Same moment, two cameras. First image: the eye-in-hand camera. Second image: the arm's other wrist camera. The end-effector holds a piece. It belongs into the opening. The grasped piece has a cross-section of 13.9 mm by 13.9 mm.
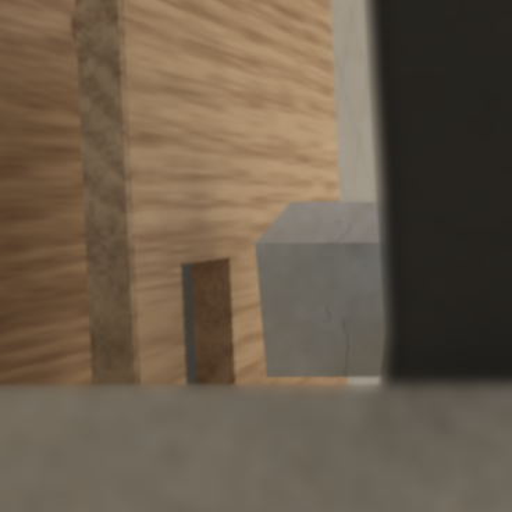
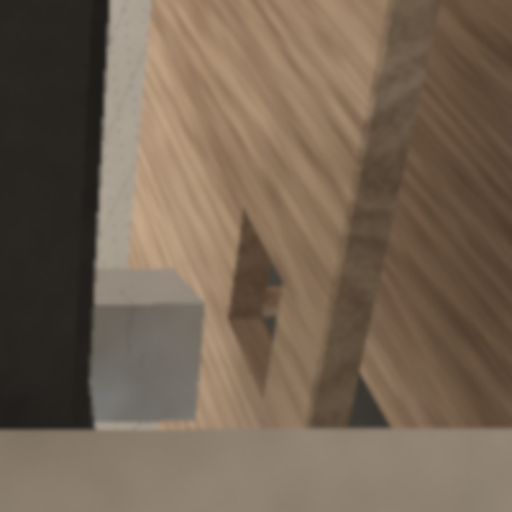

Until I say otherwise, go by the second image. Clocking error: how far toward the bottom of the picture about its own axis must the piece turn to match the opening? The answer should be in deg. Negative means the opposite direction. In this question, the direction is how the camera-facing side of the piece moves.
16
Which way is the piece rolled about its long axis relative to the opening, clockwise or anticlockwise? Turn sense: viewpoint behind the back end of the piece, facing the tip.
Anticlockwise
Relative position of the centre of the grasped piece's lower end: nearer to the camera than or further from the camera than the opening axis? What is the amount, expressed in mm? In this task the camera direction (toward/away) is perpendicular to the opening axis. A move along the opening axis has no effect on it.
Further, 2.4 mm
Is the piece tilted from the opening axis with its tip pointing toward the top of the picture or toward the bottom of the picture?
Down
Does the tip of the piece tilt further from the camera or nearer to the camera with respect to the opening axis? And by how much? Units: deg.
Further, 1 degree
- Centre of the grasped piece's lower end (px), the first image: (279, 286)
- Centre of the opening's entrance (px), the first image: (210, 338)
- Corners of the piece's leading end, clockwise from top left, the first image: (290, 201), (300, 325), (266, 377), (255, 242)
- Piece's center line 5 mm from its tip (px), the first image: (328, 286)
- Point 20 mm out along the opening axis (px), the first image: (405, 329)
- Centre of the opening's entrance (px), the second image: (253, 302)
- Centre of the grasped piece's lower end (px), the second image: (184, 342)
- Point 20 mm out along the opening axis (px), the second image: (76, 308)
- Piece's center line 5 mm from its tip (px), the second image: (141, 342)
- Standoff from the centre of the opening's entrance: 7.4 mm
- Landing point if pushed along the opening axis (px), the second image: (249, 340)
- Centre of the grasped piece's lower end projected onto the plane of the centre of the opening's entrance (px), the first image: (206, 290)
